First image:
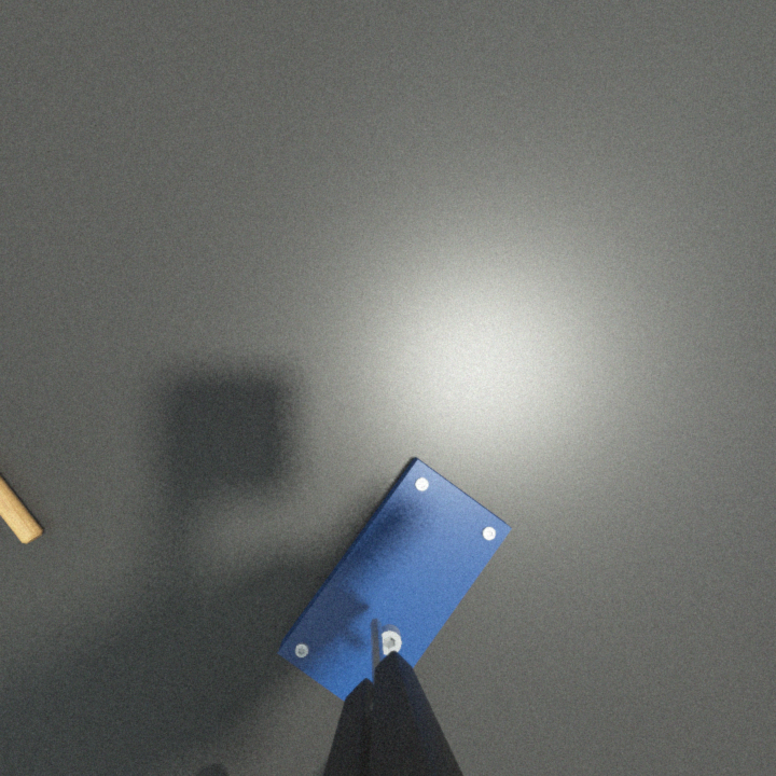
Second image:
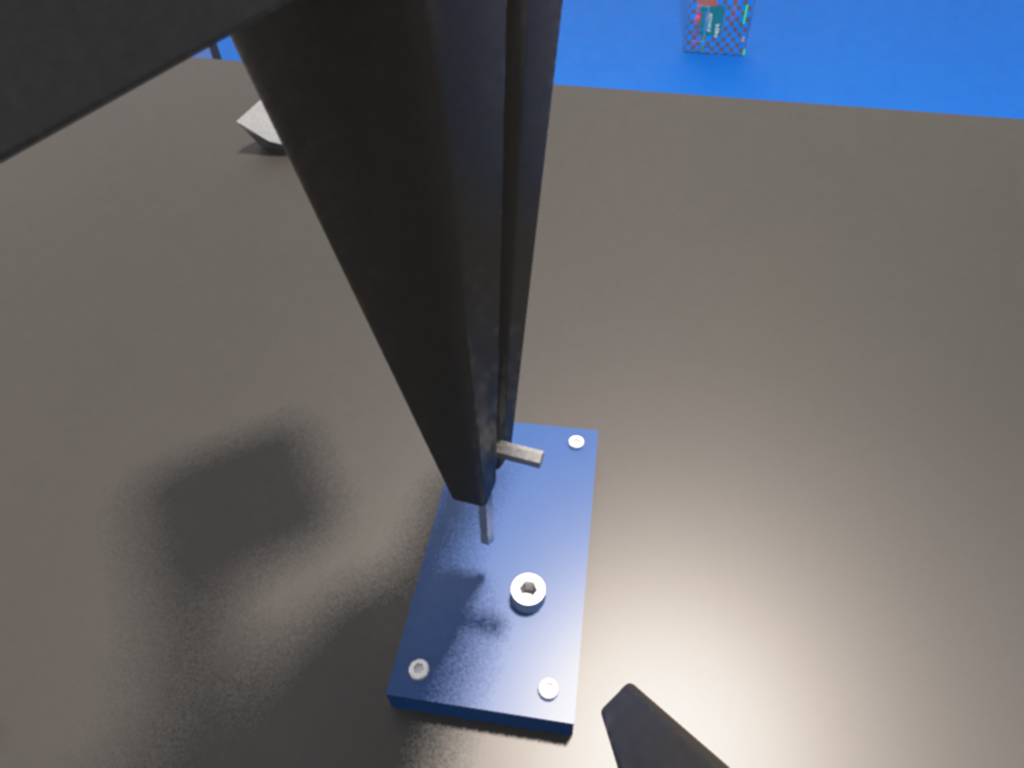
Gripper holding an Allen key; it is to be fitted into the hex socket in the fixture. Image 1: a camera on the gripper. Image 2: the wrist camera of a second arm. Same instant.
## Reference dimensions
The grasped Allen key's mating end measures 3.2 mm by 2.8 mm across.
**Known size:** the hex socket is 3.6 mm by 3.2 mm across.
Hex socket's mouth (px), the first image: (389, 643)
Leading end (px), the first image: (375, 622)
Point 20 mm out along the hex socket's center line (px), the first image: (392, 688)
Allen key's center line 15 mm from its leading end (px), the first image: (377, 656)
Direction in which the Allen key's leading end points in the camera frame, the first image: [-0.06, 0.00, 1.00]
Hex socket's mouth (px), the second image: (528, 588)
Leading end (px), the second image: (486, 539)
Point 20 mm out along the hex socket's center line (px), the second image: (527, 539)
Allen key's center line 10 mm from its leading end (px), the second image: (485, 513)
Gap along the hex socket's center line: 8 mm
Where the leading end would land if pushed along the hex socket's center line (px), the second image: (489, 558)
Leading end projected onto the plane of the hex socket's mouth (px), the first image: (375, 608)
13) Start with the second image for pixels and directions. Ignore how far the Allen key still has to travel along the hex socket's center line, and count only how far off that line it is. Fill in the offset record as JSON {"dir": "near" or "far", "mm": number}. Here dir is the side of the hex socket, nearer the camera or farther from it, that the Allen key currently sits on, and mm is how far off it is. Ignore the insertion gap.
{"dir": "far", "mm": 8}
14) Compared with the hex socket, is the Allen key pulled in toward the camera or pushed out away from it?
Pushed out
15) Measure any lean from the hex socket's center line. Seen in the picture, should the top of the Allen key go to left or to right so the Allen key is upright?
left
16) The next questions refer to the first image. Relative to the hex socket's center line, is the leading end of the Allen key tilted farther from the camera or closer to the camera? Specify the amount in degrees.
Closer, 1 deg
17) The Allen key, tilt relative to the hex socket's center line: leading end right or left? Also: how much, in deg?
Left, 1 deg
